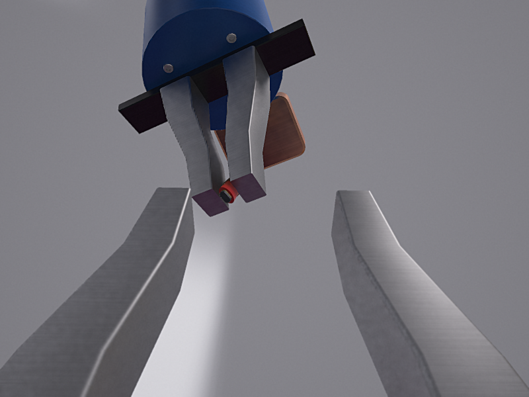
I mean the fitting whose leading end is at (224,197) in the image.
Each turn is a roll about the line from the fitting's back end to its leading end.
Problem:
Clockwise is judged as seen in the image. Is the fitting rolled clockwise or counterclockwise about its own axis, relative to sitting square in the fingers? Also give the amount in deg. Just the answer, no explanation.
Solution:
counterclockwise, 18°
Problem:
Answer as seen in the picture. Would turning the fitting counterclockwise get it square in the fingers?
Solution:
no
